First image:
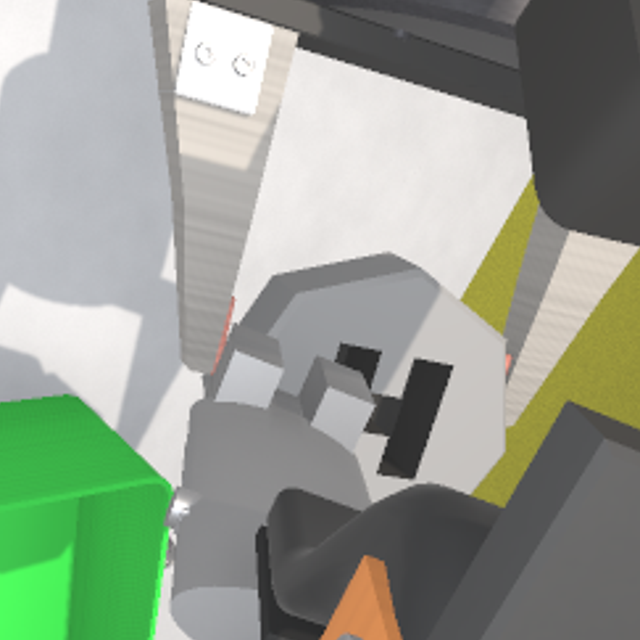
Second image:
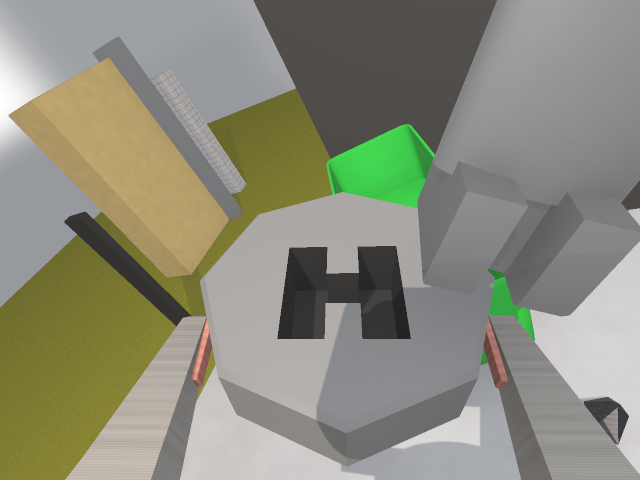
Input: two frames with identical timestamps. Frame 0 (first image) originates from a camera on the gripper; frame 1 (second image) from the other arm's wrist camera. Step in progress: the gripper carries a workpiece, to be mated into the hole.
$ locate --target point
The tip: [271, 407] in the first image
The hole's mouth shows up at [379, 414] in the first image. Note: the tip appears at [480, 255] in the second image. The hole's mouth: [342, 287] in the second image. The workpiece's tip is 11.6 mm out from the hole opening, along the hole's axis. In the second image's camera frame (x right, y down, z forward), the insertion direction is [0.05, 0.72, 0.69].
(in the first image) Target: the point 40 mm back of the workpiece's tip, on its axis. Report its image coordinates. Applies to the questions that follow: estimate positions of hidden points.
[281, 482]
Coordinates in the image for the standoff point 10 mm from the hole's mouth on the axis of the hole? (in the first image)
[394, 429]
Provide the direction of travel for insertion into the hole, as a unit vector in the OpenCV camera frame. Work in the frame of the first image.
[-0.24, -0.45, 0.86]
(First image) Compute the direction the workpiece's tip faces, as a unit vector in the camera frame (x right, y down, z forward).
[-0.01, -0.46, 0.89]
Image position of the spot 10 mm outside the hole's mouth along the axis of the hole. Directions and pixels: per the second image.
[342, 259]
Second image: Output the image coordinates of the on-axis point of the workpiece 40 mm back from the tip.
[592, 69]
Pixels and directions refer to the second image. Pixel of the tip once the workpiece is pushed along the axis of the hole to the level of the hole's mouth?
[469, 288]
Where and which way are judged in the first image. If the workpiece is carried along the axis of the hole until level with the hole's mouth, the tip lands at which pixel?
[258, 390]
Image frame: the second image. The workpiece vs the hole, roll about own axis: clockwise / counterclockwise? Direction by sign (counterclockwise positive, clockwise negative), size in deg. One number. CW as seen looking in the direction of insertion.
-7
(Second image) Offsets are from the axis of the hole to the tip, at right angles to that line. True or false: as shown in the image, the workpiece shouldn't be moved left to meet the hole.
False
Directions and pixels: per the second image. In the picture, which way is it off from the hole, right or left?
right
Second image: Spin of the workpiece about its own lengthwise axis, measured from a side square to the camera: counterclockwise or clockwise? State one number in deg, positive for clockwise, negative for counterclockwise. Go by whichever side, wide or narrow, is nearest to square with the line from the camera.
-26
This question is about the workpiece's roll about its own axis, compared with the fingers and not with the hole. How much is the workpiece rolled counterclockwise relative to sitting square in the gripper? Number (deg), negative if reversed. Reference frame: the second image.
0
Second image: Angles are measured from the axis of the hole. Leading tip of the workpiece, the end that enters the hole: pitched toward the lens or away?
Toward the lens
